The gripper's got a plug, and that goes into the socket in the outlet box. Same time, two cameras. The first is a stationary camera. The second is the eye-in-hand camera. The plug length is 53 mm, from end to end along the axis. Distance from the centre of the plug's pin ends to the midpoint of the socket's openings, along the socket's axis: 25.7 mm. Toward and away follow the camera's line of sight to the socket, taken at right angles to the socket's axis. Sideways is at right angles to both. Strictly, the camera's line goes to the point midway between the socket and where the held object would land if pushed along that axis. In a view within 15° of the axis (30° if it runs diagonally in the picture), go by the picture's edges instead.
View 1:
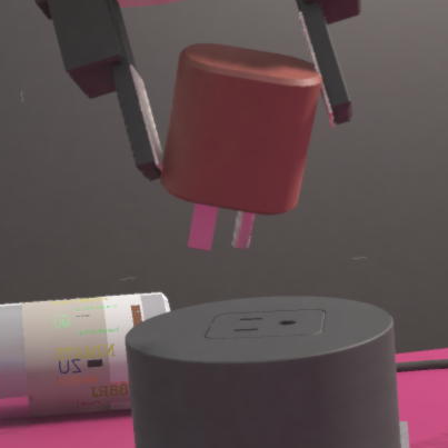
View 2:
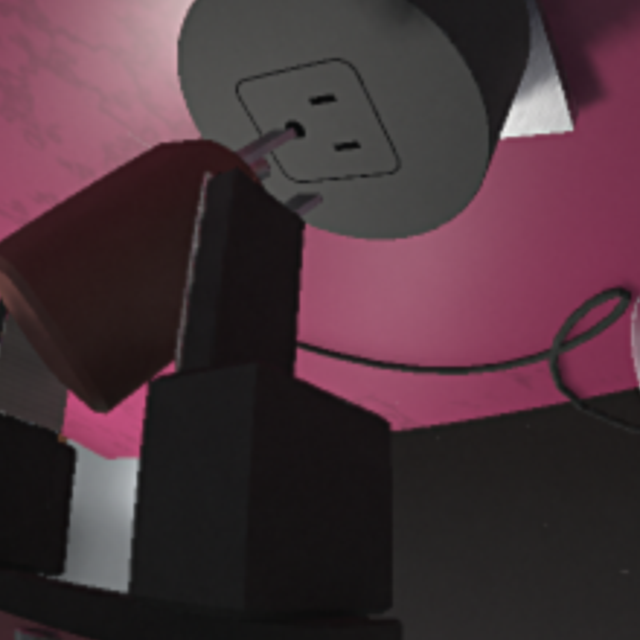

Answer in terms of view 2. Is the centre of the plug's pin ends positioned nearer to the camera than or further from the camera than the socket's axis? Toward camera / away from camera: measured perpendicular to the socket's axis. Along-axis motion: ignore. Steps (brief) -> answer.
View 2: leading end at (281, 164), socket at (315, 126)
View 1: leading end at (219, 243), socket at (266, 323)
Let g be the gap along the axis, d the offset away from view 2's camera, and s the offset to the right in view 2
s ≈ -1.1 mm
In view 2 it looks 9.2 mm out along the axis: 0.72 g + 0.69 d = 9.2
In view 1 it looks -11.3 mm across the axis (right is positive): 0.87 d - 0.48 s = -11.3
Solving: g = 25.8 mm, d = -13.6 mm
=> nearer

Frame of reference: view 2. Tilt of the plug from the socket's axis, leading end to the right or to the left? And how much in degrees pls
19 deg right

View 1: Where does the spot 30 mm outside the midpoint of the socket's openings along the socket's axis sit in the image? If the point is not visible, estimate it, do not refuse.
(258, 220)

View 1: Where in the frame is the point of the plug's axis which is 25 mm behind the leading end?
(234, 159)

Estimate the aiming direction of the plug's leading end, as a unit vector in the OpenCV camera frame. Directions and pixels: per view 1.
[-0.13, 0.91, 0.39]

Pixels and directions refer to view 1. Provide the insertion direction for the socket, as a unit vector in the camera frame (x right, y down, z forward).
[0.09, 0.99, 0.14]

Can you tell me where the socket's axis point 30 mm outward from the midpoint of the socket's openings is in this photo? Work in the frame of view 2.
(251, 218)

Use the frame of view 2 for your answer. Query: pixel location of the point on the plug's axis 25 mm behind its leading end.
(172, 236)

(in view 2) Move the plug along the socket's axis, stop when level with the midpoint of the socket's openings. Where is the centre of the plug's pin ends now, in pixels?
(338, 87)

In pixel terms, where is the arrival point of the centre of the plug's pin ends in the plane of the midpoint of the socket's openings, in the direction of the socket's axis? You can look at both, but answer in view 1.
(226, 332)

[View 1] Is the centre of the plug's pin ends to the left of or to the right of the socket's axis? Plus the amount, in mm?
11.4 mm left

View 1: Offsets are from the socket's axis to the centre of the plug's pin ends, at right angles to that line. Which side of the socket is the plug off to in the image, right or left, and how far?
Left, 11.4 mm

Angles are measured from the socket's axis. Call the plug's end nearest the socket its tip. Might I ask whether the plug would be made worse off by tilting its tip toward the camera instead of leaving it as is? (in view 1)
No

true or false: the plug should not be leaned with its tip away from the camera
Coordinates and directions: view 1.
true
